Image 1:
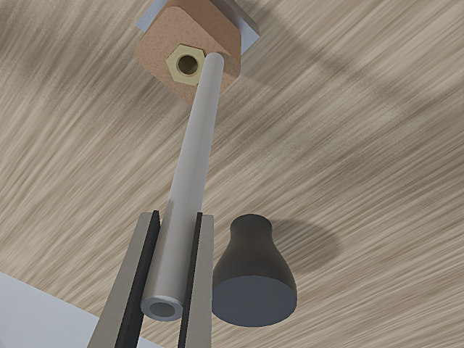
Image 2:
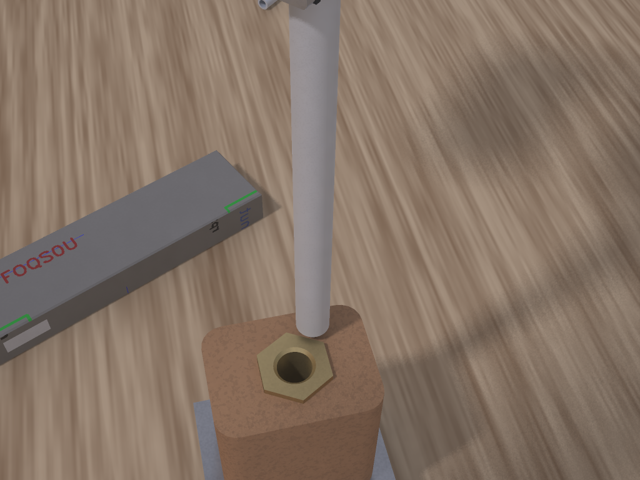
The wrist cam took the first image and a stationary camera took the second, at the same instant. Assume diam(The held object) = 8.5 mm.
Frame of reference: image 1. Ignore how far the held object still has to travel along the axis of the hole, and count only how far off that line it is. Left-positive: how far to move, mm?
10.8 mm
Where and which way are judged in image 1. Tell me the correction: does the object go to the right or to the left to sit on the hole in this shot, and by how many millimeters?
To the left, 10.8 millimeters
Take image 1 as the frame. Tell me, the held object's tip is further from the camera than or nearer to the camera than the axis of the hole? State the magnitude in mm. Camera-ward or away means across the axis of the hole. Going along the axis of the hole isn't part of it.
nearer, 5.8 mm
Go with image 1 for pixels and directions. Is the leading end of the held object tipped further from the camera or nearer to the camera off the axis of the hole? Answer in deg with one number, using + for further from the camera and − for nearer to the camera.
-1
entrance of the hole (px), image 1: (187, 65)
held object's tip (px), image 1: (214, 61)
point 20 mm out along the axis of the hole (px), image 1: (181, 85)
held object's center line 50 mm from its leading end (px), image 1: (202, 119)
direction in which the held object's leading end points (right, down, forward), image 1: [0.04, -0.62, 0.79]
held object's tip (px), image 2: (312, 322)
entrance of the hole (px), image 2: (294, 365)
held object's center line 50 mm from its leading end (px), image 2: (313, 188)
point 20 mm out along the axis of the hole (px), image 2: (293, 318)
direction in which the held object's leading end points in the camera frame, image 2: [-0.01, 0.64, 0.77]
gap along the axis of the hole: 1.6 mm
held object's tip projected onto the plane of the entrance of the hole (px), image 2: (312, 326)
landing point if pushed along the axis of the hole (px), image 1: (214, 60)
